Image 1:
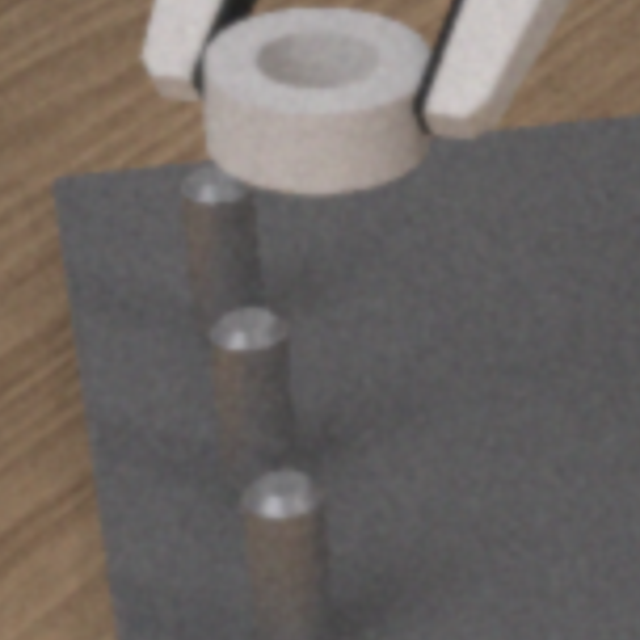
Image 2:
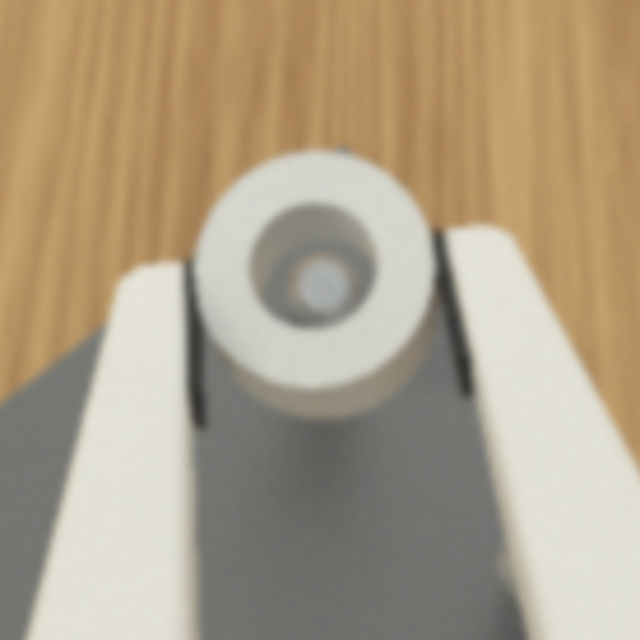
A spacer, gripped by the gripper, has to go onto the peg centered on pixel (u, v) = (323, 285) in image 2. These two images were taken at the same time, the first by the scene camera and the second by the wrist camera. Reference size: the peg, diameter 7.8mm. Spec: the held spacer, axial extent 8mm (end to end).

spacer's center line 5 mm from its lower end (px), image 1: (317, 91)
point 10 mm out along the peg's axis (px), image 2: (318, 249)
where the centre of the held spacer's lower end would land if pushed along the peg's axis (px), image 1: (338, 423)
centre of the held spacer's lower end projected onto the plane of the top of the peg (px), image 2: (336, 403)
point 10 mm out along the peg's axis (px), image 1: (275, 388)
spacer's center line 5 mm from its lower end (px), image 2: (317, 278)
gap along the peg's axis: 29 mm
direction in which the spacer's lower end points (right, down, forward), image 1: [0.00, 0.77, 0.64]
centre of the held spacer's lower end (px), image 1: (318, 141)
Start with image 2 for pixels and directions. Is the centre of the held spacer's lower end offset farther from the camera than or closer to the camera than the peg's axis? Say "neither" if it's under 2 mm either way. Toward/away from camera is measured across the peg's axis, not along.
closer
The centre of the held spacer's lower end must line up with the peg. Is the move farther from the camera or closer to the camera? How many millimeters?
12 mm farther
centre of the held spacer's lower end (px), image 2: (324, 300)
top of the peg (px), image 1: (282, 483)
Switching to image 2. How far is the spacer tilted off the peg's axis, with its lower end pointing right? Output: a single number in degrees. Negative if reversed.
4.3
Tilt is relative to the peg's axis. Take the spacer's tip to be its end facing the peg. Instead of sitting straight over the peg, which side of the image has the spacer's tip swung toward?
Right
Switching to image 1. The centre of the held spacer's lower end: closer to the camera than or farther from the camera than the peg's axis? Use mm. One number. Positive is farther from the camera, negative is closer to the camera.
11
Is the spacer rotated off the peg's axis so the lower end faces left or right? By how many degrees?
3.1° left
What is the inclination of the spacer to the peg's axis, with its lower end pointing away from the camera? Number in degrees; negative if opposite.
3.4
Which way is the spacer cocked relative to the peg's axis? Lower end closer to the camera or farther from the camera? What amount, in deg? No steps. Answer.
3.4° farther
